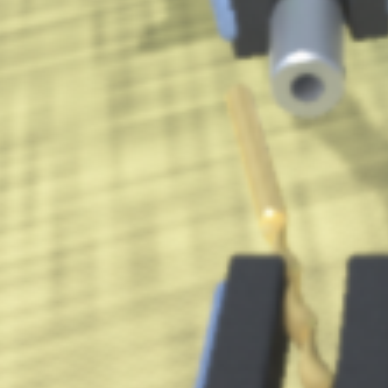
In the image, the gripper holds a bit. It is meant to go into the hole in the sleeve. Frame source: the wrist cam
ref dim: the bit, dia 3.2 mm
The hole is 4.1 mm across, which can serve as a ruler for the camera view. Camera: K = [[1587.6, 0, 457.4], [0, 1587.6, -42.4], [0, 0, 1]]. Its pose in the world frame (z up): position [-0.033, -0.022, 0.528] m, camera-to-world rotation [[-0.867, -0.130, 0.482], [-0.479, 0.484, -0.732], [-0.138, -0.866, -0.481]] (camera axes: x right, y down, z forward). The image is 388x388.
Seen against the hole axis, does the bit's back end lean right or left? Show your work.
Leading end at (238, 94)
30 mm back along its center line: (284, 257)
If it were straight, that would be at (226, 263)
The difference has a component of 57.0 px right
At about 10.02 px/mm, that's 57.0 / 10.02 = 5.7 mm
Its back end leans asin(5.7 / 30) = 11° that way, so its leading end points left
Final answer: right
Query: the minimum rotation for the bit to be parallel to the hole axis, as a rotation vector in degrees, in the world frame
[2, 1, -11]
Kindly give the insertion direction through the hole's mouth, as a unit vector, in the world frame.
[0.55, -0.83, 0.02]
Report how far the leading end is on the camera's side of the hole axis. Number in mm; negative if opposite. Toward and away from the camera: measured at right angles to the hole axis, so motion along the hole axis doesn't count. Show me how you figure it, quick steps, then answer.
Leading end at (238, 94), hole at (307, 88)
Gap along the axis ≈ 0.4 mm
Pushed straight in, it lands at (238, 92)
Its miss has a component of 6.5 px farther from the camera
Scale that way ≈ 7.11 px/mm
Offset = 6.5 / 7.11 = 0.9 mm
Final answer: -0.9
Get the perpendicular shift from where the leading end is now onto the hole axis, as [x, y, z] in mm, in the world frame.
[-6.6, -4.4, -0.9]
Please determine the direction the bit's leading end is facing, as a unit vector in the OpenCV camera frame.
[-0.27, -0.47, 0.84]
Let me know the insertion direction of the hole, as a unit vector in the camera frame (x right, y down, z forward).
[-0.08, -0.49, 0.87]
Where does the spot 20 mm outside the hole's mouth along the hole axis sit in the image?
(306, 193)
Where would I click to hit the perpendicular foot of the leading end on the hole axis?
(307, 89)
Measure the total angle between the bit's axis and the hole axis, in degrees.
11°
